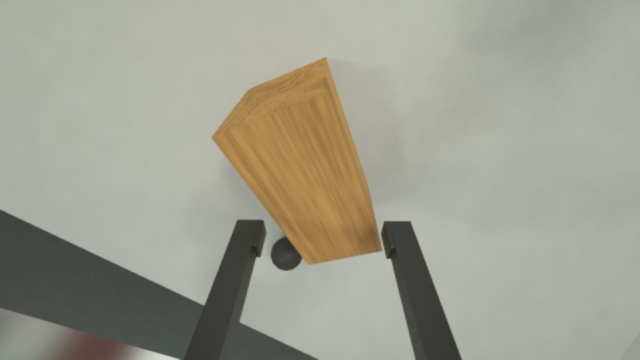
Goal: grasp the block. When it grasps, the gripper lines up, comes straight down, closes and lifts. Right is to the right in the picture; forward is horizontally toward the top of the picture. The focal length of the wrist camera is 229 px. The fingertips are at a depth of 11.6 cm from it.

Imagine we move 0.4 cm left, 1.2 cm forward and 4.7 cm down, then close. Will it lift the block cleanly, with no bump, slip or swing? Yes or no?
Yes
